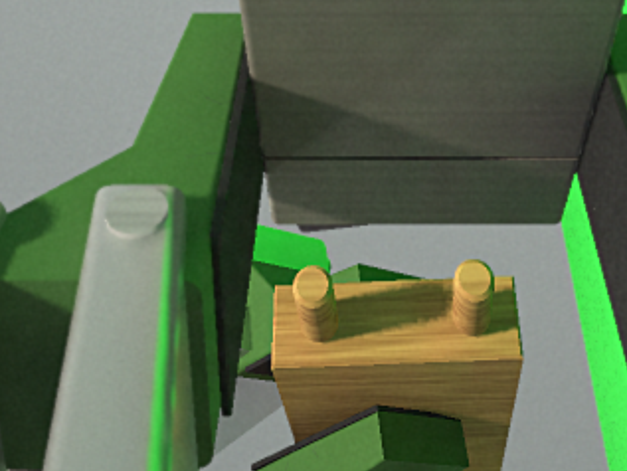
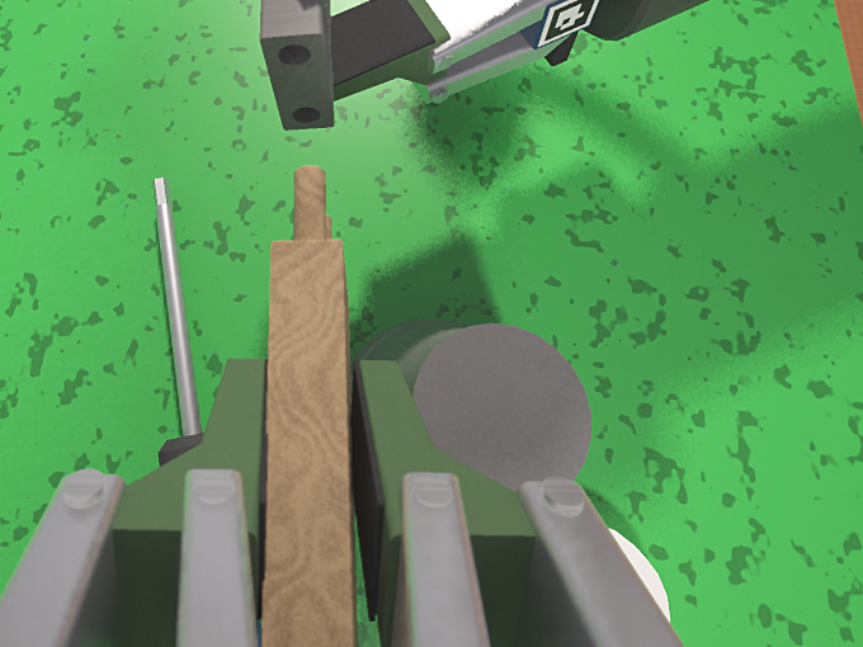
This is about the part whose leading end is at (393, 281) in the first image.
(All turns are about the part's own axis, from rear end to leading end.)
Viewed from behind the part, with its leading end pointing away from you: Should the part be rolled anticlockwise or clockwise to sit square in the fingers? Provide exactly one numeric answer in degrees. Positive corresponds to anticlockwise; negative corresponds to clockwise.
-7.1

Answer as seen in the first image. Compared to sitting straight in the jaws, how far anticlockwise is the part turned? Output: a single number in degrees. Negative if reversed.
-7.1

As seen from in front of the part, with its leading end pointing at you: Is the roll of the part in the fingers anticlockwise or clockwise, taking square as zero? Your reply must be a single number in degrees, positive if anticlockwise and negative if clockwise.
-7.1

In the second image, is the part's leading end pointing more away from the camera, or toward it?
Away
